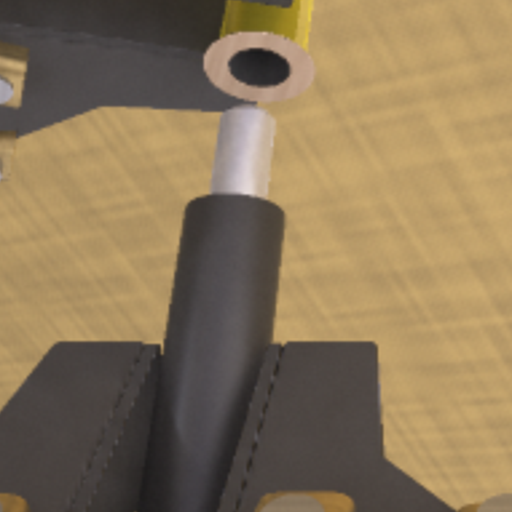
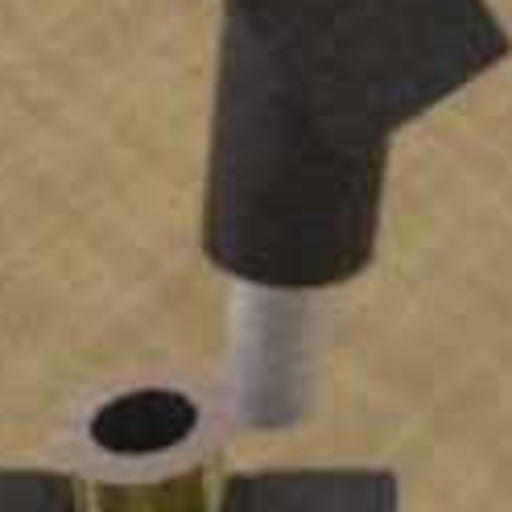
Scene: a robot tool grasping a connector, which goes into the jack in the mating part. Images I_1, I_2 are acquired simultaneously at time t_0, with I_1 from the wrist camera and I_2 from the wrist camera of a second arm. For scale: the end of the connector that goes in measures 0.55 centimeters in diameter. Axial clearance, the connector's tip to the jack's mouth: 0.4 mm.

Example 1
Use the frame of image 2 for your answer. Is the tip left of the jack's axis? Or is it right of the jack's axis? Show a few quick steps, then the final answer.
Tip at (268, 411), jack at (144, 421)
Gap along the axis ≈ 0.4 mm
Pushed straight in, it lands at (268, 417)
Its miss has a component of 124.6 px right
Scale that way ≈ 18.18 px/mm
Offset = 124.6 / 18.18 = 6.9 mm
Final answer: Right
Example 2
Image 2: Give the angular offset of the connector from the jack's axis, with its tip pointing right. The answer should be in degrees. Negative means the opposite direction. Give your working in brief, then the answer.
Tip at (268, 411)
10 mm back along its center line: (286, 257)
If it were straight, that would be at (256, 260)
The difference has a component of 29.8 px right
At about 18.61 px/mm, that's 29.8 / 18.61 = 1.6 mm
Its rear end leans asin(1.6 / 10) = 9° that way, so its tip points left
Final answer: -9
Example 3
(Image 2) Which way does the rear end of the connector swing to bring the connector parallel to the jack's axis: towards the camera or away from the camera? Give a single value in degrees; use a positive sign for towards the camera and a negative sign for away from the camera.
0
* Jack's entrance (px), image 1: (259, 67)
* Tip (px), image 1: (248, 113)
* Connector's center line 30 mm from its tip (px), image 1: (208, 415)
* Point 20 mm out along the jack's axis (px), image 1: (231, 245)
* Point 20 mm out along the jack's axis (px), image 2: (111, 108)
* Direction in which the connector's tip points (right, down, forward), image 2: [-0.15, 0.93, 0.33]
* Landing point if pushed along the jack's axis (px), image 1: (249, 110)
